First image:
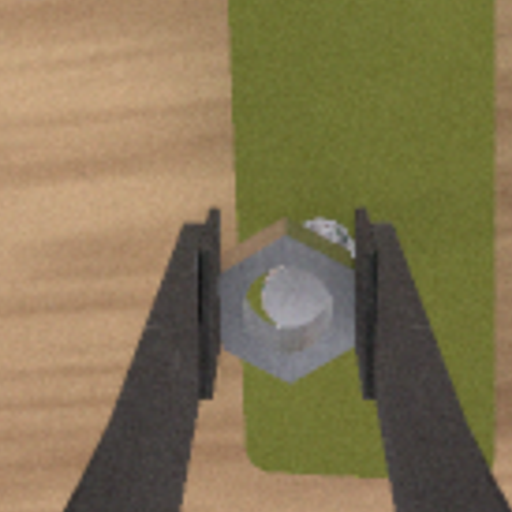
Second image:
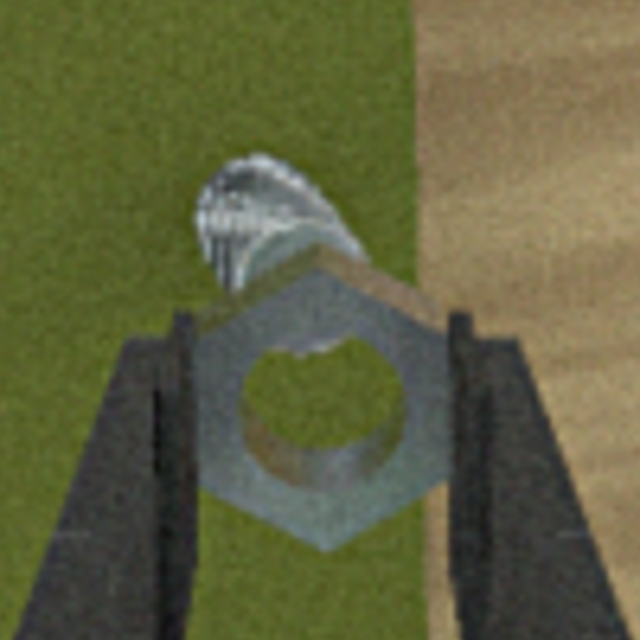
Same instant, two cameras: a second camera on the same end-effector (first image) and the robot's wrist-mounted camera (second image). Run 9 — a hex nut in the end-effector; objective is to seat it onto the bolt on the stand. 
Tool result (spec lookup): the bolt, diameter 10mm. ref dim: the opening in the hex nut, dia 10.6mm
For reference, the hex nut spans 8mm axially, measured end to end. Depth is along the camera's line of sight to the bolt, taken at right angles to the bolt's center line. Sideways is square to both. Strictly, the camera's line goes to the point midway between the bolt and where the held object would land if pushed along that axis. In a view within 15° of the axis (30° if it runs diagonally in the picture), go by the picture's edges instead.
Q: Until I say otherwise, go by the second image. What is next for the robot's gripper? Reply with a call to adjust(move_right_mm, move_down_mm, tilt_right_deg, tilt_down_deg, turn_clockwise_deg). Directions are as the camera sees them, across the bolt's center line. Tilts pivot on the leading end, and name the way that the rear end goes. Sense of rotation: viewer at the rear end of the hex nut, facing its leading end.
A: adjust(0.0, -4.0, 10, 0, 0)
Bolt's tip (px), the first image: (297, 298)
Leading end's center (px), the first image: (287, 287)
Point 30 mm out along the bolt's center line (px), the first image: (251, 387)
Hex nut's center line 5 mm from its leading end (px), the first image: (287, 300)
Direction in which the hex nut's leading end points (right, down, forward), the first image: [0.00, -0.18, 0.98]
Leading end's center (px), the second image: (322, 373)
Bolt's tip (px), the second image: (304, 288)
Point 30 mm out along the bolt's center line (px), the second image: (392, 419)
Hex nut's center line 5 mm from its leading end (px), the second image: (322, 395)
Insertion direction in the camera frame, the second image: [-0.17, -0.18, 0.97]
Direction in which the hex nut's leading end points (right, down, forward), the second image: [0.00, -0.18, 0.98]
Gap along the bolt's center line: 7.3 mm
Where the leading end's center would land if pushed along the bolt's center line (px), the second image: (304, 343)
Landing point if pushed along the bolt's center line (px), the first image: (297, 269)
